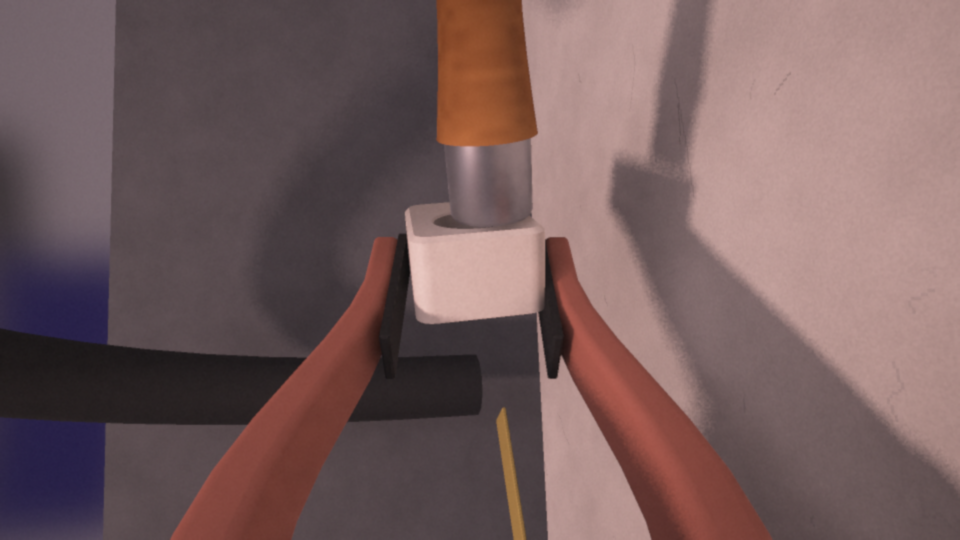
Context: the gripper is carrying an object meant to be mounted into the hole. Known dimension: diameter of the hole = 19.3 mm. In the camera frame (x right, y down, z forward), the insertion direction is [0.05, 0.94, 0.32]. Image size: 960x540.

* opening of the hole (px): (474, 218)
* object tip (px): (491, 213)
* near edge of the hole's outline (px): (474, 228)
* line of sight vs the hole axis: 77 degrees
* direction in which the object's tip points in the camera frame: [0.07, 0.90, 0.42]
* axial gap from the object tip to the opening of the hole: 2 mm
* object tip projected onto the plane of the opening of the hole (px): (491, 220)
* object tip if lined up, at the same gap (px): (473, 211)
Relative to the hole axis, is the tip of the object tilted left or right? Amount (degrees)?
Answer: right, 1 degree
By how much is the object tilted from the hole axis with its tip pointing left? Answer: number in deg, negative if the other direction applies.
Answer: -1
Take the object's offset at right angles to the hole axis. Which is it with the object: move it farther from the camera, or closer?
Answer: Move it farther from the camera, 3 mm.
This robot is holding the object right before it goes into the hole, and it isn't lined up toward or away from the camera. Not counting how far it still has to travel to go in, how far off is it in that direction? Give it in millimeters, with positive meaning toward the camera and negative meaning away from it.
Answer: +3 mm
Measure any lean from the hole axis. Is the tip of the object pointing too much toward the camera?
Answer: No
